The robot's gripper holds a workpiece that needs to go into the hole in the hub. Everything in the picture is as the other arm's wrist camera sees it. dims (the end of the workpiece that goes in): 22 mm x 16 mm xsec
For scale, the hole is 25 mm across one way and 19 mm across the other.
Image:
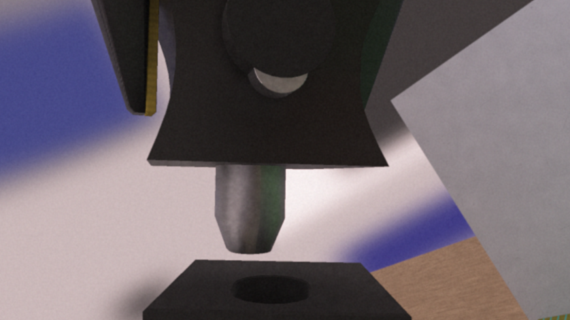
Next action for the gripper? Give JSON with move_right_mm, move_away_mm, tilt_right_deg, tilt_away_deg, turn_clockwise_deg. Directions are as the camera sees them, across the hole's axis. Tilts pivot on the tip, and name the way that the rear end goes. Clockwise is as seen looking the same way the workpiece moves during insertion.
{"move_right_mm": 6.0, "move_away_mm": 1.6, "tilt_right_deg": 0, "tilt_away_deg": 0, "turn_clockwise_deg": 17}
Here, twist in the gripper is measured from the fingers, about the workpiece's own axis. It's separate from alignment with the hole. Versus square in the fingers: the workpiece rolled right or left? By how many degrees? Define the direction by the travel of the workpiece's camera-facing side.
Left, 9 degrees
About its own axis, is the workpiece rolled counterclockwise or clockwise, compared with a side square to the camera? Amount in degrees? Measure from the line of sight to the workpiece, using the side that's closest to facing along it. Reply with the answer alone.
Counterclockwise, 13 degrees
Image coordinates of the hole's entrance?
(271, 287)
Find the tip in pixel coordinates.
(248, 248)
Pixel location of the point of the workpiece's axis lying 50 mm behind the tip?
(252, 47)
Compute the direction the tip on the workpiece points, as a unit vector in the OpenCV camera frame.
[-0.02, 1.00, -0.03]
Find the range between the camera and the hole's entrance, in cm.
10.5 cm
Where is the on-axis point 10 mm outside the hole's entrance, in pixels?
(272, 247)
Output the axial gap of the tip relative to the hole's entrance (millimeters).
9.9 mm
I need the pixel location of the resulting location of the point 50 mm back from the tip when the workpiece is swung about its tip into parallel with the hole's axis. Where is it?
(252, 47)
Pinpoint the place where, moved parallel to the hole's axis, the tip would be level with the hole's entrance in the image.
(247, 289)
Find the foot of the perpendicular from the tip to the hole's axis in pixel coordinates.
(272, 247)
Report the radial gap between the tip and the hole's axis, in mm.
6.2 mm
